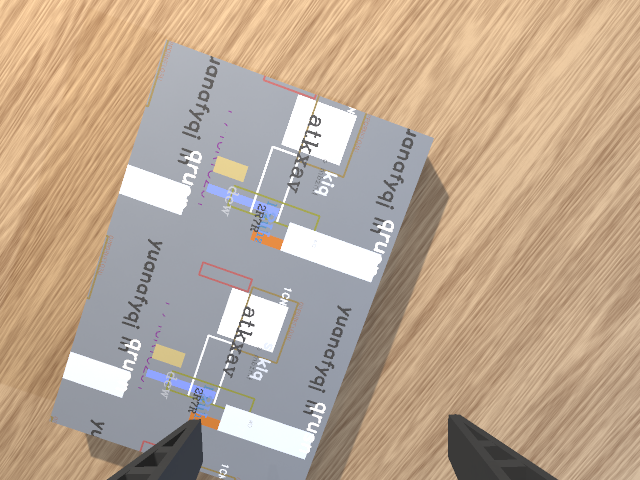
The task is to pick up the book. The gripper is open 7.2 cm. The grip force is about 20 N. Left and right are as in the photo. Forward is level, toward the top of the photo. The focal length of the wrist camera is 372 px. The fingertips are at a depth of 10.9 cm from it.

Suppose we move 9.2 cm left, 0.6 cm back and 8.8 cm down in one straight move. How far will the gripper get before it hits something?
About 11.2 cm

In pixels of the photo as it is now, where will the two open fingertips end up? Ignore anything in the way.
(81, 347) and (217, 344)

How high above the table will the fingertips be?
1.1 cm

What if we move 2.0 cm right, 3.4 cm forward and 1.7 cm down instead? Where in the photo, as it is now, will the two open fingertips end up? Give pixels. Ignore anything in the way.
(276, 312) and (495, 307)
